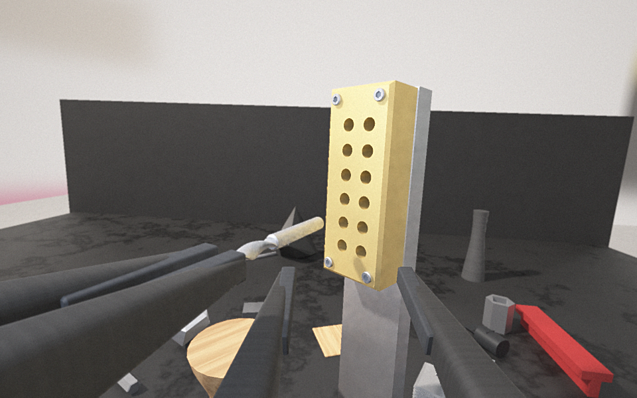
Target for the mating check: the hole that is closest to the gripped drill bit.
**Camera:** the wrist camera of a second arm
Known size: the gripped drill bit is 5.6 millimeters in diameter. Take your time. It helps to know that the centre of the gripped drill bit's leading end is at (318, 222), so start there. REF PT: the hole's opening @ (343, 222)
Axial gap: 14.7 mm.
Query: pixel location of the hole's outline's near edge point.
(348, 221)

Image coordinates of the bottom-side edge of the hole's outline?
(344, 229)

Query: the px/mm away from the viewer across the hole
1.6

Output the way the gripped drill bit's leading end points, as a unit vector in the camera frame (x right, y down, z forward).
[0.49, -0.13, 0.86]

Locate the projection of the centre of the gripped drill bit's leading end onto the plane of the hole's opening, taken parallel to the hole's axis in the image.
(340, 218)

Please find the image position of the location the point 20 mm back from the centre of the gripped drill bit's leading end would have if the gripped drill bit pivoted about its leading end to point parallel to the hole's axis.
(283, 229)

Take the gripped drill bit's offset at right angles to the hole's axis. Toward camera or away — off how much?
1.2 mm away from the camera.

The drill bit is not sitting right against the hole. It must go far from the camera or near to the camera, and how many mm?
Near to the camera, by 1.2 mm.

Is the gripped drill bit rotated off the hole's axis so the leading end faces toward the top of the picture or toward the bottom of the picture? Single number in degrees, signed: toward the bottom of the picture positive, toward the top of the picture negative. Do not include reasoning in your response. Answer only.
-6

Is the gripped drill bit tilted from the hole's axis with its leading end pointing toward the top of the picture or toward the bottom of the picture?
Up

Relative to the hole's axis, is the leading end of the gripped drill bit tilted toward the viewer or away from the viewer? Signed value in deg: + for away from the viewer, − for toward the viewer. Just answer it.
15

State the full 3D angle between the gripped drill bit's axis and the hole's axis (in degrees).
16°

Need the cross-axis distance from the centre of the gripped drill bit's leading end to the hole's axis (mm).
2.5 mm
